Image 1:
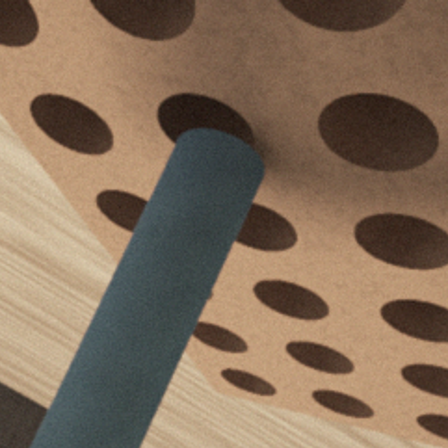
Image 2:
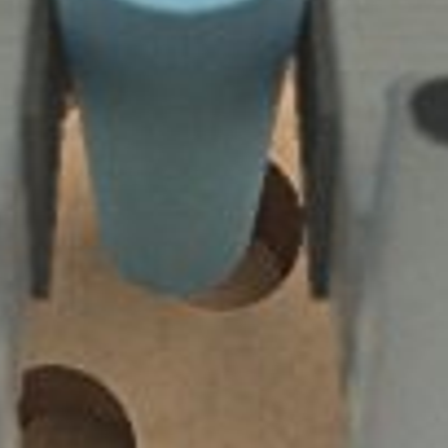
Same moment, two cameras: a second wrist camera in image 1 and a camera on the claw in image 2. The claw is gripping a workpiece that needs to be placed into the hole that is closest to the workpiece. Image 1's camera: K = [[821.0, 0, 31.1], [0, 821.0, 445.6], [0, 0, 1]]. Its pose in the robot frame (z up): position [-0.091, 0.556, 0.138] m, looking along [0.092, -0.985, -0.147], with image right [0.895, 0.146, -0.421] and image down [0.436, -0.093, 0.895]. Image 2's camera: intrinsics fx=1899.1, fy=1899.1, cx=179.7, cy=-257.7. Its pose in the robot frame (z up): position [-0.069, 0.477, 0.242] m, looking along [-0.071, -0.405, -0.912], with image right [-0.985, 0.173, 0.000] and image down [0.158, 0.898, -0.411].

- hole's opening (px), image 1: x=205, y=129
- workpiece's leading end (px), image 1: x=219, y=160
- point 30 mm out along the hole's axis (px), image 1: x=120, y=310
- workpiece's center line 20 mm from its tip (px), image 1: x=164, y=279
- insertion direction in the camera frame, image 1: [0.42, -0.90, 0.15]
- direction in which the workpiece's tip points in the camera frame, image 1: [0.43, -0.89, 0.15]
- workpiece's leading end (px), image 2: x=175, y=217
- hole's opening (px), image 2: x=220, y=225
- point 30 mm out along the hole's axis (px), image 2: x=228, y=153
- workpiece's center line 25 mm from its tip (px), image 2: x=176, y=156
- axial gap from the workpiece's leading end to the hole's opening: 0.0025 m
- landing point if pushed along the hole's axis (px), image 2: x=175, y=222
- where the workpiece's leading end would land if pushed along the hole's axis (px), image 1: x=226, y=145

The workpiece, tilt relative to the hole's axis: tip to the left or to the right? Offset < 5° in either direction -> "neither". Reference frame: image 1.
neither

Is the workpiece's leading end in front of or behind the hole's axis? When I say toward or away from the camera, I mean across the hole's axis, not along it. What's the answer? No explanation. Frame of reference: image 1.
behind

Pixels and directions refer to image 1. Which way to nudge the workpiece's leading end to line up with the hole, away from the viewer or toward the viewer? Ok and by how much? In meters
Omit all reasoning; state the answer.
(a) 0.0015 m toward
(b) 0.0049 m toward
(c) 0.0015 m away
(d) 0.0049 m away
a

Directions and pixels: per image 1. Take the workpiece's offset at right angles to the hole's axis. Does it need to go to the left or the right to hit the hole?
left

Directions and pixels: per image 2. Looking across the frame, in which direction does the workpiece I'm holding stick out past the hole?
To the left.

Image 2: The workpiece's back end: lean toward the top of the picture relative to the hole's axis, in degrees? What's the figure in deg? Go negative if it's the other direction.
0
